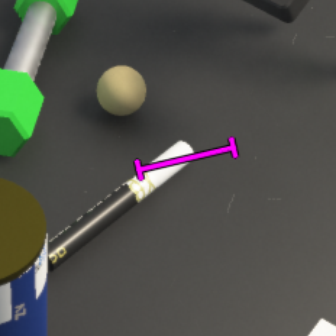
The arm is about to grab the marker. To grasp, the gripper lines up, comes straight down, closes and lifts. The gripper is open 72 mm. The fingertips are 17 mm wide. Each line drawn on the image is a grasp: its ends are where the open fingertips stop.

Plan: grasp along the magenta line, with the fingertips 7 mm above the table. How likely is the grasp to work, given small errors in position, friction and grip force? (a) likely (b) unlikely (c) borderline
b
